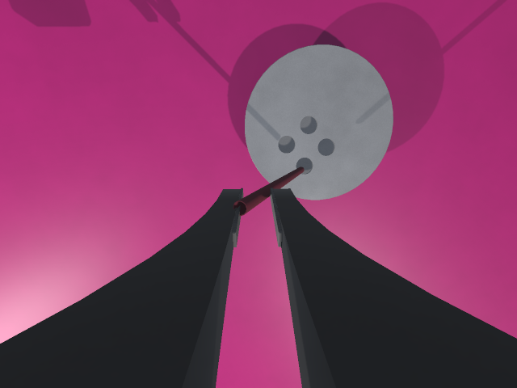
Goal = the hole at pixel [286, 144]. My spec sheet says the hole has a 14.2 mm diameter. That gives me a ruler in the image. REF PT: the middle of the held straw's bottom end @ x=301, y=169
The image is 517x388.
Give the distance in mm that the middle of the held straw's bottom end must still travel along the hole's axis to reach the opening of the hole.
Hard to tell from nearly end-on: roughly 20 to 40 mm. A side view would settle it.
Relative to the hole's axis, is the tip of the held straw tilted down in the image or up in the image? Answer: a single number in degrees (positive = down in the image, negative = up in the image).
0
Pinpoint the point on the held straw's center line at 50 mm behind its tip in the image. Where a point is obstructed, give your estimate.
x=285, y=179
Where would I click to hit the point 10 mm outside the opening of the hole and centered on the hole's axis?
x=288, y=144
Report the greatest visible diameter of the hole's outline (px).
18 px
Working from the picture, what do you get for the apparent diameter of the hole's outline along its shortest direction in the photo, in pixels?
17 px
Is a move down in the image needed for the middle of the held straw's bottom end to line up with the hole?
No
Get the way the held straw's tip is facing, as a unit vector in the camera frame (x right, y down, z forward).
[0.34, -0.20, 0.92]
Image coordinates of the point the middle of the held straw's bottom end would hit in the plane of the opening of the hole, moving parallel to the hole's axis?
x=294, y=166
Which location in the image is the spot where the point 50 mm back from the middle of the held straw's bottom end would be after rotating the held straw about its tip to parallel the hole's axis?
x=321, y=180
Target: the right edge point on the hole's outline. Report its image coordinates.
x=295, y=144
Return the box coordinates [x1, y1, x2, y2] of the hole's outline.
[278, 135, 295, 153]
